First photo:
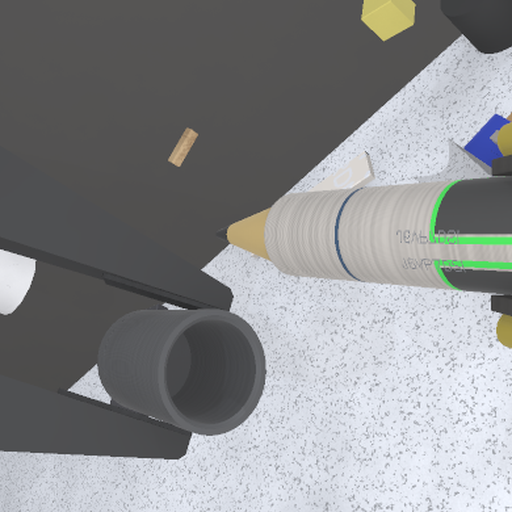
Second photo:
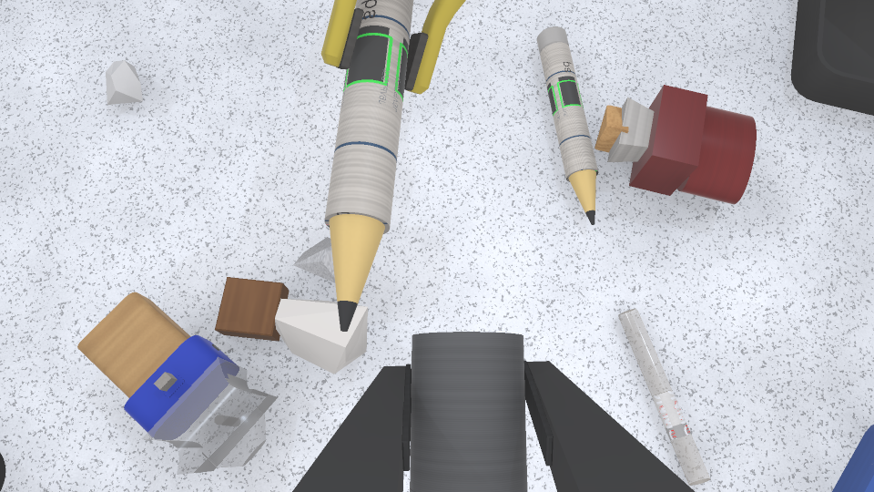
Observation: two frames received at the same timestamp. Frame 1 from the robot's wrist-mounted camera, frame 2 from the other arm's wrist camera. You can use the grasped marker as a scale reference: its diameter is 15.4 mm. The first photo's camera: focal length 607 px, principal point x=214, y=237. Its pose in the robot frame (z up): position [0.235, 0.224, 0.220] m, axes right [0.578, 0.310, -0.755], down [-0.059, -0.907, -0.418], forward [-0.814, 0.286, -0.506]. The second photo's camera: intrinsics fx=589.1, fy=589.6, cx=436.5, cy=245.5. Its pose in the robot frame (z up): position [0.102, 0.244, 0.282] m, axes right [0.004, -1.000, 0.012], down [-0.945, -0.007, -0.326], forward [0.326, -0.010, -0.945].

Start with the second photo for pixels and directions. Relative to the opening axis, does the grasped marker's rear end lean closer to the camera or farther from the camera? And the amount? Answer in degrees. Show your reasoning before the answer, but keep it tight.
Leading end at x=344, y=331
50 mm back along its center line: x=368, y=133
If it were straight, that would be at x=352, y=121
The difference has a component of 10.5 px farther from the camera
At about 1.71 px/mm, that's 10.5 / 1.71 = 6.1 mm
Its rear end leans asin(6.1 / 50) = 7° that way, so its leading end points closer to the camera
So: 7° farther

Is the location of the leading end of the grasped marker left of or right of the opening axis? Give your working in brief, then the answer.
Leading end at x=344, y=331, opening at x=467, y=335
Gap along the axis ≈ 0.3 mm
Pushed straight in, it lands at x=344, y=332
Its miss has a component of 123.3 px left
Scale that way ≈ 4.35 px/mm
Offset = 123.3 / 4.35 = 28.3 mm
So: Left

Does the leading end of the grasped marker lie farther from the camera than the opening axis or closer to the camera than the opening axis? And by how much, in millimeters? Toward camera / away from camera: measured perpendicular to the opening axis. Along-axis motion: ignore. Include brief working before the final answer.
The second photo: leading end at x=344, y=331, opening at x=467, y=335
The first photo: leading end at x=218, y=234, opening at x=214, y=371
Let g be the gap along the axis, d the offset away from the second photo's camera, and s the offset to the right in the second photo
s ≈ -28.3 mm
In the second photo it looks 1.0 mm out along the axis: 1.0 g - 0.07 d - 0.01 s = 1.0
In the first photo it looks -4.1 mm out along the axis: 0.5 g + 0.86 d - 0.11 s = -4.1
Solving: g = 0.1 mm, d = -8.5 mm
So: 8.5 mm closer

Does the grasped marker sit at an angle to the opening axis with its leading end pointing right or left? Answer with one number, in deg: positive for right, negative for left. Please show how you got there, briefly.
Leading end at x=344, y=331
50 mm back along its center line: x=368, y=133
If it were straight, that would be at x=352, y=121
The difference has a component of 14.6 px right
At about 4.1 px/mm, that's 14.6 / 4.1 = 3.6 mm
Its rear end leans asin(3.6 / 50) = 4° that way, so its leading end points left
So: -4

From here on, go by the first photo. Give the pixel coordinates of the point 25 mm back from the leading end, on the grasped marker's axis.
x=295, y=234

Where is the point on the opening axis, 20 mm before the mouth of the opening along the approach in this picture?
x=267, y=380

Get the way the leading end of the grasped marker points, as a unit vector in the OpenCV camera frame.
[-0.57, -0.01, 0.82]

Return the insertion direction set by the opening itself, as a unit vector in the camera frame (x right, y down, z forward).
[-0.49, 0.11, 0.87]

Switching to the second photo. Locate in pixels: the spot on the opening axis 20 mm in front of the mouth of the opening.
x=466, y=253

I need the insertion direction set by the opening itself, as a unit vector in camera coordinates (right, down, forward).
[0.00, 0.98, -0.22]

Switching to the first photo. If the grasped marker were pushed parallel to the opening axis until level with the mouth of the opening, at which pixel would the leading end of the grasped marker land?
x=217, y=234
